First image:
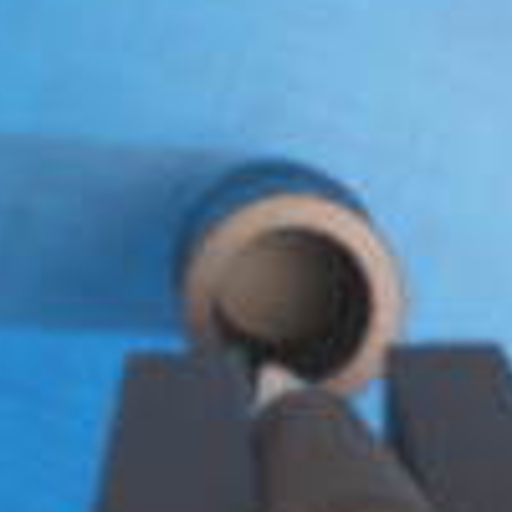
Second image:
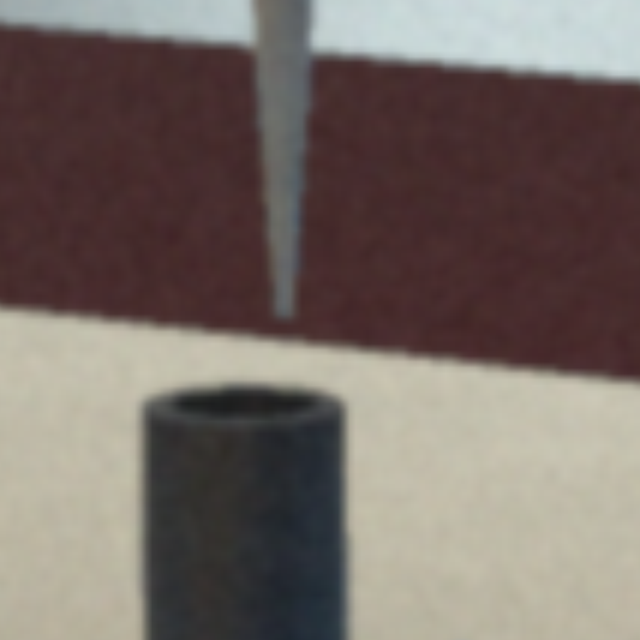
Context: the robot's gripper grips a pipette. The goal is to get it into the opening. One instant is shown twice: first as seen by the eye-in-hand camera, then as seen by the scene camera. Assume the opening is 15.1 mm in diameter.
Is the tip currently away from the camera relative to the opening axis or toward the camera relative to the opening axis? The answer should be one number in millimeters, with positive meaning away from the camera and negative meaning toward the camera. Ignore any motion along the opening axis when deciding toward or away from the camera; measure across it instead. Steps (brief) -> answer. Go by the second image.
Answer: Tip at [284, 315], opening at [243, 403]
Gap along the axis ≈ 9.7 mm
Pushed straight in, it lands at [284, 410]
Its miss has a component of 7.7 px toward the camera
Scale that way ≈ 2.02 px/mm
Offset = 7.7 / 2.02 = 3.8 mm
Answer: -3.8
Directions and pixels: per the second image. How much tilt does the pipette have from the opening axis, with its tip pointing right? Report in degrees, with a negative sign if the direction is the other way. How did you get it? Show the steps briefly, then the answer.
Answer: Tip at [284, 315]
20 mm back along its center line: [283, 116]
If it were straight, that would be at [282, 117]
The difference has a component of 1.2 px right
At about 10.05 px/mm, that's 1.2 / 10.05 = 0.1 mm
Its rear end leans asin(0.1 / 20) = 0° that way
Answer: 0
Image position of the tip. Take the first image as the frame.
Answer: [270, 375]
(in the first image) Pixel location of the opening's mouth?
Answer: [293, 306]
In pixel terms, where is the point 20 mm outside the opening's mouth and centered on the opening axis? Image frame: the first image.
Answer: [302, 329]
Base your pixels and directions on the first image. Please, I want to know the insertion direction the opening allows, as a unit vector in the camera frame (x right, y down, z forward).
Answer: [0.01, -0.07, 1.00]
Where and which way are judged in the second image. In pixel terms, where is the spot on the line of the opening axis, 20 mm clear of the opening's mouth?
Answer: [241, 206]
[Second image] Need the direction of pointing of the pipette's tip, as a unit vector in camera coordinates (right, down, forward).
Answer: [0.01, 1.00, 0.07]
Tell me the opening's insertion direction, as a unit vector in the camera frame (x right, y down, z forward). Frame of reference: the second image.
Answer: [0.01, 0.99, 0.11]
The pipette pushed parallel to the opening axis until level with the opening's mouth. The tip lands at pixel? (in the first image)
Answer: [268, 361]
